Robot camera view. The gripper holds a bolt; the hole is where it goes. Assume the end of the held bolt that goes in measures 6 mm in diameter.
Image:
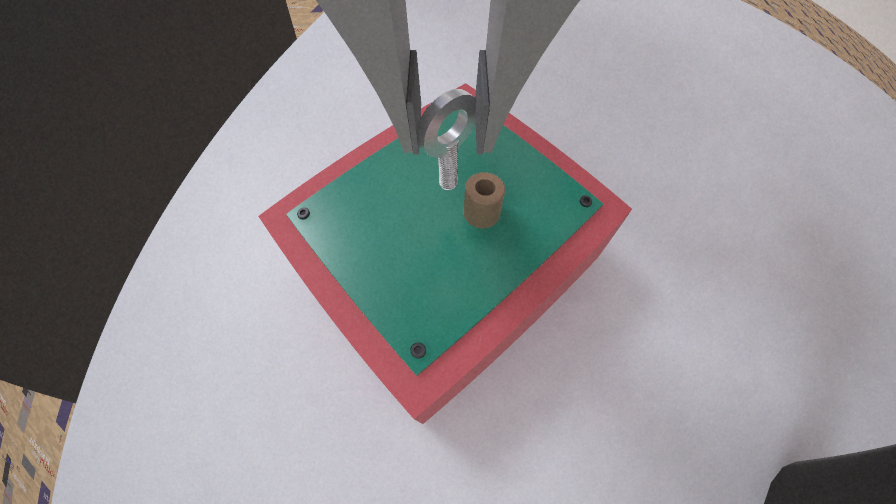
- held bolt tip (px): [448, 183]
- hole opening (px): [485, 187]
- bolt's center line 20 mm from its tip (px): [448, 141]
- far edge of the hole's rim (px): [485, 179]
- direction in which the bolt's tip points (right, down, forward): [0.00, 0.46, 0.89]
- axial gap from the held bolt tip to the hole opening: 1.9 mm
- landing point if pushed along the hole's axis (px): [448, 186]
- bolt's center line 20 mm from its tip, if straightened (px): [448, 141]
